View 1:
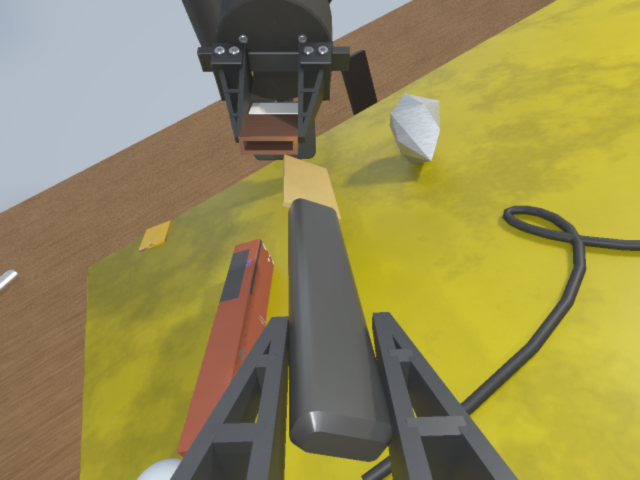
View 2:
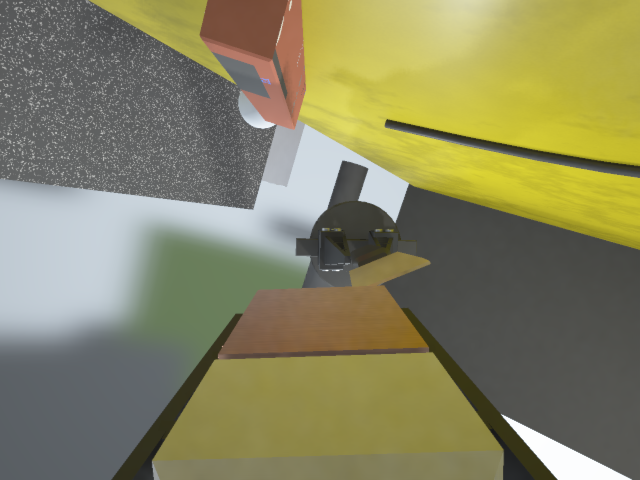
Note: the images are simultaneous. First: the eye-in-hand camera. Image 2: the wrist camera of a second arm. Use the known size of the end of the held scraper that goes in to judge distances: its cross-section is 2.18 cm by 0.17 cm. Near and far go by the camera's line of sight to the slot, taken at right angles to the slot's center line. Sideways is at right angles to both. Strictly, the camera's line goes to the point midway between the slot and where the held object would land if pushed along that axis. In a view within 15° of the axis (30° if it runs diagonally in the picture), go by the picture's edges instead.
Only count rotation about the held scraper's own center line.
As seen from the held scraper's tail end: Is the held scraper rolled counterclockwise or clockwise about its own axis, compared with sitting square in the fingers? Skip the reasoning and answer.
clockwise
